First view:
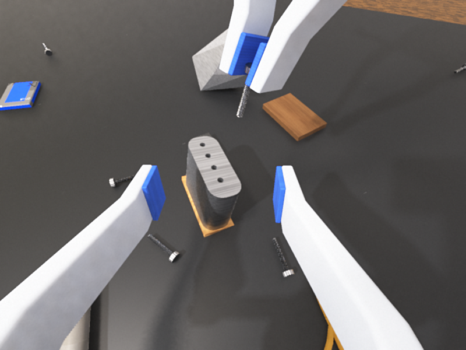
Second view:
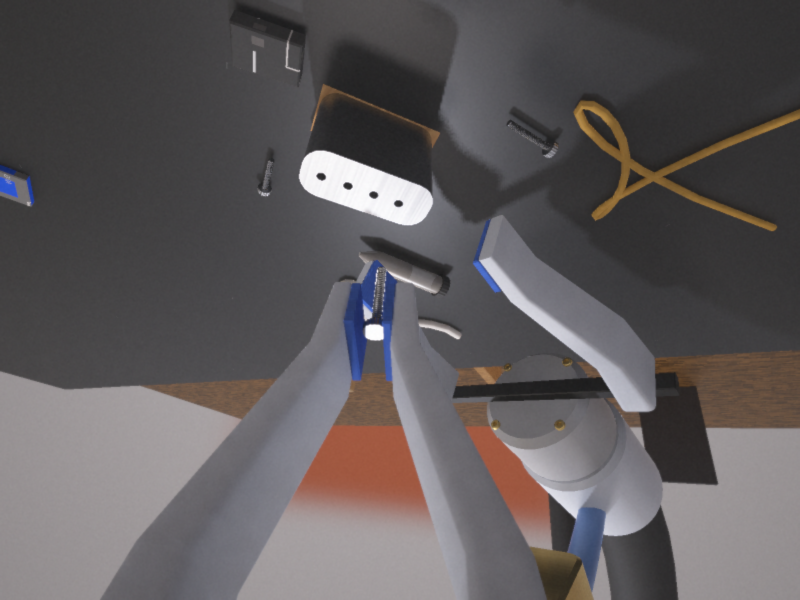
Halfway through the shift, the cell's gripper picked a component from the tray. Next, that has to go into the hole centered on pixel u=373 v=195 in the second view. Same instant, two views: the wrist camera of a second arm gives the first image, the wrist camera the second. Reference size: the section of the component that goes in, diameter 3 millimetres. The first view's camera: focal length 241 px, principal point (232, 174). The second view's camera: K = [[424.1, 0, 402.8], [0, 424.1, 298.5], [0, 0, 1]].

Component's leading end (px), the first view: (239, 115)
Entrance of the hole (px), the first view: (214, 167)
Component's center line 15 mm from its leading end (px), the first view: (247, 88)
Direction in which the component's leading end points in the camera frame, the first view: [-0.22, 0.66, 0.71]
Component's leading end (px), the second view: (381, 269)
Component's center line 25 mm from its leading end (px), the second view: (375, 332)
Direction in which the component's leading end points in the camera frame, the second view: [0.04, -0.76, 0.65]
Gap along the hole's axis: 41.9 mm
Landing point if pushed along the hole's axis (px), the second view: (388, 186)
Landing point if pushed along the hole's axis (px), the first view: (225, 170)
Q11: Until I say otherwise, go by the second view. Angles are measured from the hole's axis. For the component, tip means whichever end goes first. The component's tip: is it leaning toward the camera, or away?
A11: away
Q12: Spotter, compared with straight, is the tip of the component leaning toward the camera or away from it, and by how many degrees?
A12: Away from the camera, 3°
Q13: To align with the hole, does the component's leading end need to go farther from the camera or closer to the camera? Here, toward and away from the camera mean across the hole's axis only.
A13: Farther
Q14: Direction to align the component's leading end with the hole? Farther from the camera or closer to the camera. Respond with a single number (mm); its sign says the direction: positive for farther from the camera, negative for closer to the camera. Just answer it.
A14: 4.9
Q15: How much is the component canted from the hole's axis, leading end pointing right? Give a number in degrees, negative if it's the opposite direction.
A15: 1
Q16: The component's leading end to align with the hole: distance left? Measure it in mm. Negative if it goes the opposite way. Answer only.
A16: 5.4
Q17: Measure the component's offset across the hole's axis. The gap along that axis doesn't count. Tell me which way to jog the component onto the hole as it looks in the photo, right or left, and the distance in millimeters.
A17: Left, 5.4 millimeters
